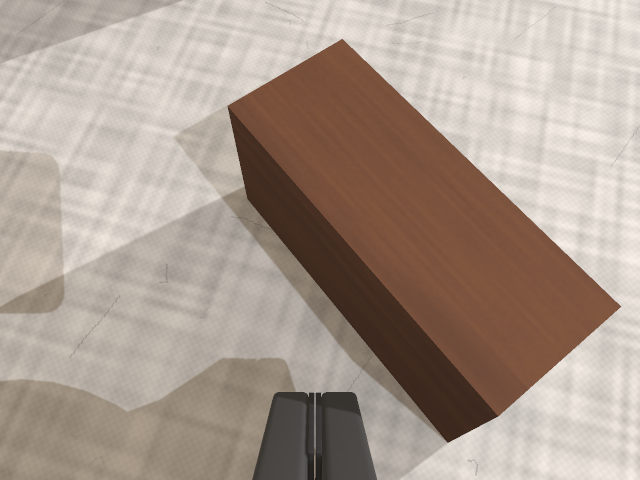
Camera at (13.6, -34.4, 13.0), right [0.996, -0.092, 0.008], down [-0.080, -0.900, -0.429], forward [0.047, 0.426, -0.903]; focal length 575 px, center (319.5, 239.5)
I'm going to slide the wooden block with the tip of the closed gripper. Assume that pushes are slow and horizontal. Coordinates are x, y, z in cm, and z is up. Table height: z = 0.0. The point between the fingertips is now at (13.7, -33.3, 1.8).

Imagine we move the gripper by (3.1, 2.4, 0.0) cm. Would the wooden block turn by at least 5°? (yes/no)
yes
